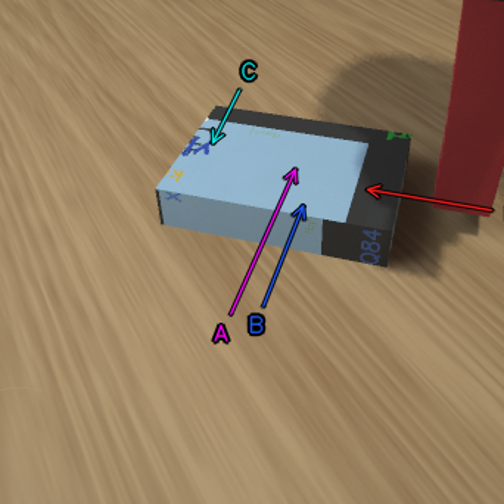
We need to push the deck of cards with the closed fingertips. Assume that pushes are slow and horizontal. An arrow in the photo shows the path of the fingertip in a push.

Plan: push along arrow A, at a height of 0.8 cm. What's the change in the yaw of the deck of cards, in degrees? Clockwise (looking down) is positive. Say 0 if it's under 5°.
0

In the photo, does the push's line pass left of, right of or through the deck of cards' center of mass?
Through it

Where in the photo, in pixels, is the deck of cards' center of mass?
(291, 177)

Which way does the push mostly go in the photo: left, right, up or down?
up

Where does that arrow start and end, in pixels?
From (230, 314) to (295, 169)
